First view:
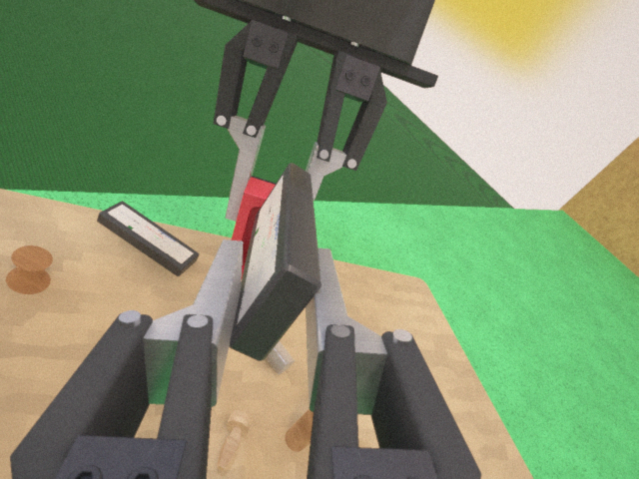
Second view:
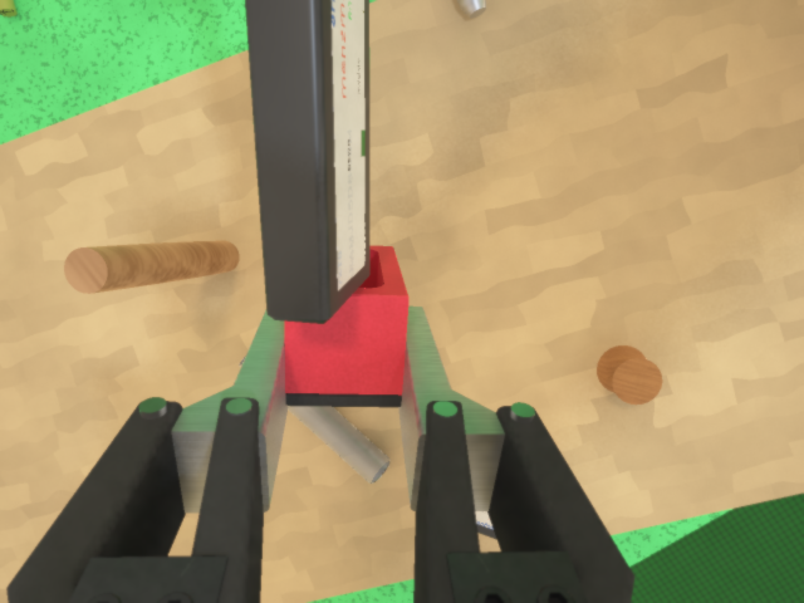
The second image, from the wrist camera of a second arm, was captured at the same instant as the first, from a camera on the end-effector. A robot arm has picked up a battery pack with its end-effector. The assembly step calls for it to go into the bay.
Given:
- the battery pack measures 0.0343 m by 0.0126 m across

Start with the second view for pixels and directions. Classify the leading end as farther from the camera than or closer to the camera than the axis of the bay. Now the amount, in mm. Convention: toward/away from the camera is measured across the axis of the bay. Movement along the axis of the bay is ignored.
closer, 29 mm
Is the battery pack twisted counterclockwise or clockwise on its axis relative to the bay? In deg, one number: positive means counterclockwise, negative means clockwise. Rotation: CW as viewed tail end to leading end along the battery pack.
-15
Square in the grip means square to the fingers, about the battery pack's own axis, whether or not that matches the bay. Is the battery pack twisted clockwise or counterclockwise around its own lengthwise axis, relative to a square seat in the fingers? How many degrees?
clockwise, 27 degrees
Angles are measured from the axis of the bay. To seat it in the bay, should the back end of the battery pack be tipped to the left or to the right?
right
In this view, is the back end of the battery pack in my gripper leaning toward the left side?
Yes
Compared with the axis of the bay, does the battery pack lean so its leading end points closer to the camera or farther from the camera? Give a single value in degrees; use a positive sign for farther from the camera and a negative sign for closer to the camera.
-1
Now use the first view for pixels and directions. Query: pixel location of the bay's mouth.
(258,242)
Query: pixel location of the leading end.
(282,196)
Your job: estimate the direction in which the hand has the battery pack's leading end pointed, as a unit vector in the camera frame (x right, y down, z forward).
[-0.04, -0.47, 0.88]
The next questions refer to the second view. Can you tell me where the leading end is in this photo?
(324,296)
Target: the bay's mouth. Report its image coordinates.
(348,265)
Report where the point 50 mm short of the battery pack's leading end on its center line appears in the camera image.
(316,38)
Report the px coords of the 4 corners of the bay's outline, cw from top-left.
(319,246), (377,249), (385,288), (309,286)
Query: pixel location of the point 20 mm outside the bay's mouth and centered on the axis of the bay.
(350,189)
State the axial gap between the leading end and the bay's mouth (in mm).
1 mm
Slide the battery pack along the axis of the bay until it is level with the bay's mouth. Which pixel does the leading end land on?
(324,299)
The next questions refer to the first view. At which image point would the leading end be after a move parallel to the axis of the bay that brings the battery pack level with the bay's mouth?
(282,195)
